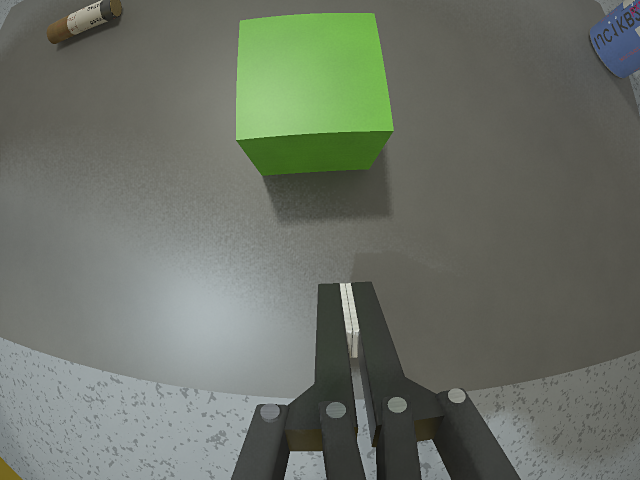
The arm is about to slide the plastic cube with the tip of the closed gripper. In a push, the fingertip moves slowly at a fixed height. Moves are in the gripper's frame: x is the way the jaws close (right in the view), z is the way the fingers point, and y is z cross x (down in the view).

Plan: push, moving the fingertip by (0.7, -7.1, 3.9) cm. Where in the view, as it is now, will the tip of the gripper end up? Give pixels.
(352, 94)

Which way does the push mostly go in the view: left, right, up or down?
up

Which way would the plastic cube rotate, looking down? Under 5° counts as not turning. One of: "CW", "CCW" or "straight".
CCW
